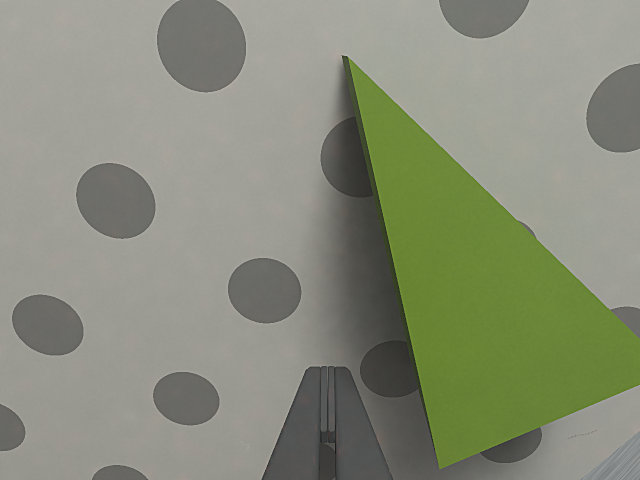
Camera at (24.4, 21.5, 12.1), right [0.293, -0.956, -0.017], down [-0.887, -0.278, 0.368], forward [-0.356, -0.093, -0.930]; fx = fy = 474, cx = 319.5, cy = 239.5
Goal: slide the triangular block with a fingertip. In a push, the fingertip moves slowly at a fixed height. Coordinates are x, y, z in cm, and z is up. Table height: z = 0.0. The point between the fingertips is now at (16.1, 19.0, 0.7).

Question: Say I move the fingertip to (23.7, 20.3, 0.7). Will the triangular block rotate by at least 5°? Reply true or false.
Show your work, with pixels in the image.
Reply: The push goes from (327, 371) to (370, 97).
In the image, it goes mostly up.
The center of mass is at (468, 279). Projected to the push's height, it's at (454, 257).
The push's line passes left of the center of mass.
Pushing up, left of the center of mass, turns it clockwise.
Answer: true

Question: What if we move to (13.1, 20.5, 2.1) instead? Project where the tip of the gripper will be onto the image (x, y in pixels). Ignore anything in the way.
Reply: (243, 475)

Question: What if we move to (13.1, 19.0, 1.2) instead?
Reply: (295, 459)

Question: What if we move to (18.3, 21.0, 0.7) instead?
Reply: (279, 289)

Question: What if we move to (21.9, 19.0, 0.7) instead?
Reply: (398, 185)
